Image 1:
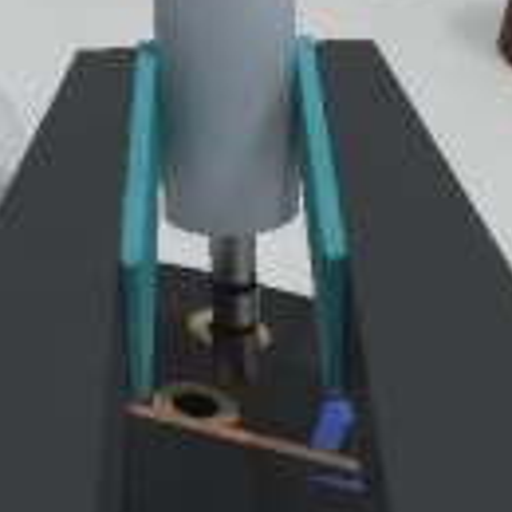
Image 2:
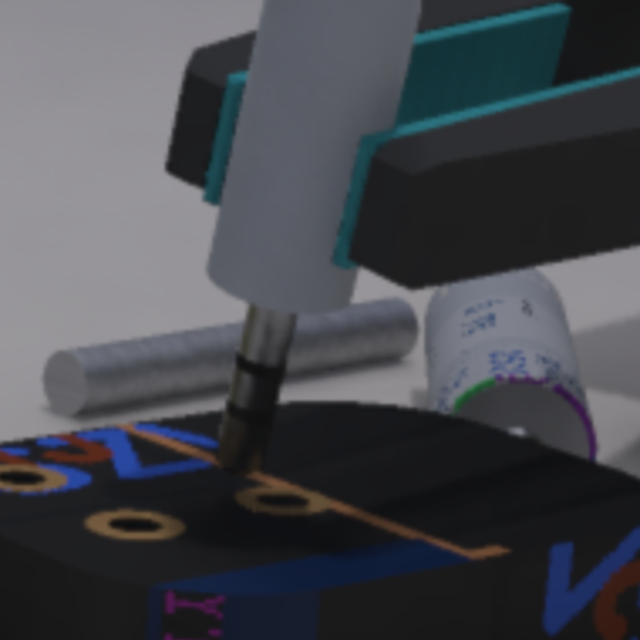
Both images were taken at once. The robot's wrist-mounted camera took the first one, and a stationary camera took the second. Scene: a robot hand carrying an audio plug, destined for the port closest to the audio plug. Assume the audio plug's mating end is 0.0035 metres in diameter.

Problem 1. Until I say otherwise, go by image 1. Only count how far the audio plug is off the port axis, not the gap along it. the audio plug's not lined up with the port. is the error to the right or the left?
to the right

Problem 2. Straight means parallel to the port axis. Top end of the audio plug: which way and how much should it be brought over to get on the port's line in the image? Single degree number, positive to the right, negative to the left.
12°

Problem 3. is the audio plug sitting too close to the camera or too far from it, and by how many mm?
too far from the camera, 2.0 mm

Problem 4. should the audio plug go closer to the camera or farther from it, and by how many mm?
closer to the camera, 2.0 mm
